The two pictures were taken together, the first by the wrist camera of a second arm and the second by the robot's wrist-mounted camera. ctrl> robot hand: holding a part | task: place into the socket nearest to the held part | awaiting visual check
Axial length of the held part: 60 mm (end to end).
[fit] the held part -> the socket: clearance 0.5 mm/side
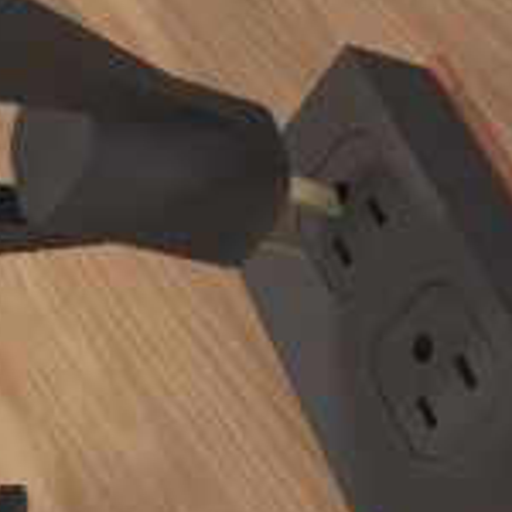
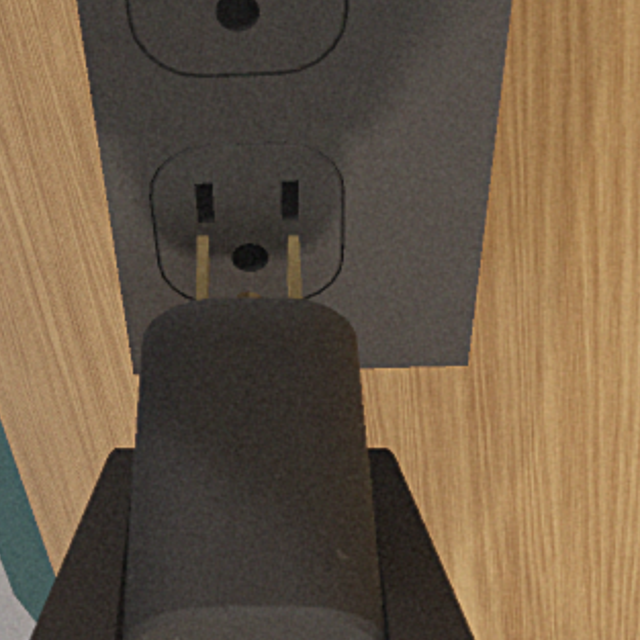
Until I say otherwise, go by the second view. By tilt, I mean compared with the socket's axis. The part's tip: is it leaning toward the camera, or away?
toward
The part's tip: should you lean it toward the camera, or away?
away
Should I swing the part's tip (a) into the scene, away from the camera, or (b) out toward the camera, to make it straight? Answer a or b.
a
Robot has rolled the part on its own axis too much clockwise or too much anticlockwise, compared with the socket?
clockwise
